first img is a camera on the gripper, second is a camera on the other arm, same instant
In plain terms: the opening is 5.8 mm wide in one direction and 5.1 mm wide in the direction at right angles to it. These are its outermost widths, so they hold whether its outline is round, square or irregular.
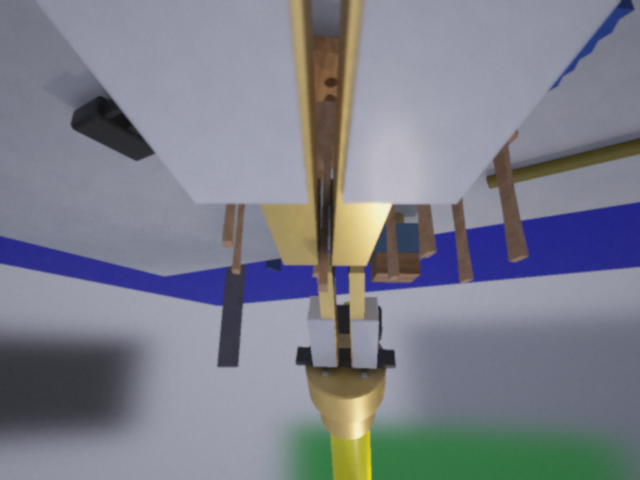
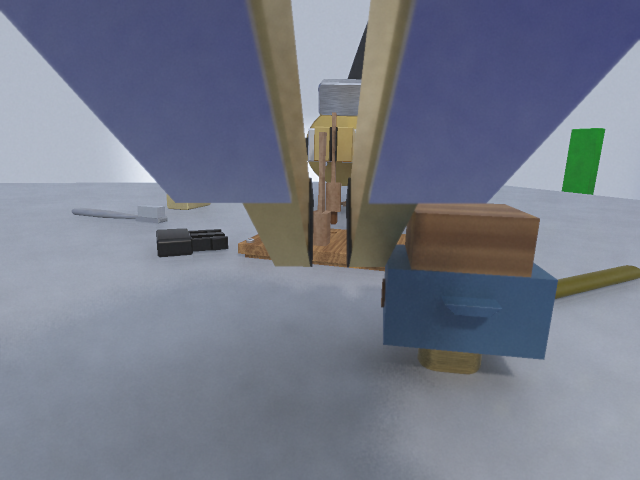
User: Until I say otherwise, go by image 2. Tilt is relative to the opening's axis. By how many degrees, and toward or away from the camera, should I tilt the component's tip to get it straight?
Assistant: 7 degrees, away from the camera.
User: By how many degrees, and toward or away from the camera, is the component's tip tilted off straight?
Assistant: 7 degrees, toward the camera.
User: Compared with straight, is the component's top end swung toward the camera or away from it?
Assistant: The top end is swung away from the camera.
